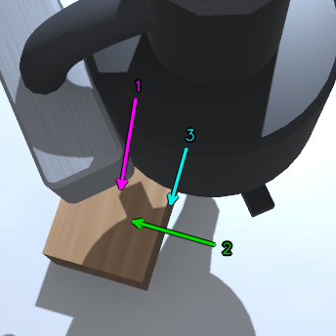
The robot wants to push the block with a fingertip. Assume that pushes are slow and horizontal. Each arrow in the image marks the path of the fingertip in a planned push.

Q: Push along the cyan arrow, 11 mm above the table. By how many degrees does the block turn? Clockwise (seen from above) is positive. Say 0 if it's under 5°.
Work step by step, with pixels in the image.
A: The push goes from [186, 148] to [170, 203].
In the image, it goes mostly down.
The center of mass is at [115, 217].
The push's line passes right of the center of mass.
Pushing down, right of the center of mass, turns it clockwise.
Answer: 23
